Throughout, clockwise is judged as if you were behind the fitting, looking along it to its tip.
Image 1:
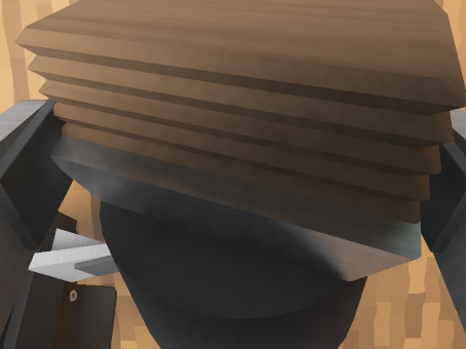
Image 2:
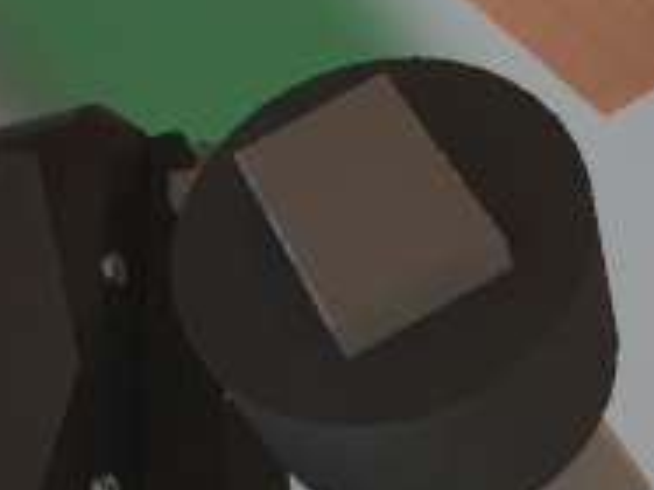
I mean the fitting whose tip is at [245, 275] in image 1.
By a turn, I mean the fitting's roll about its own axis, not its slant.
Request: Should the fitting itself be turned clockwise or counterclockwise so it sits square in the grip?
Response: Counterclockwise

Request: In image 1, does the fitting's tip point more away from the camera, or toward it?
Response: Away
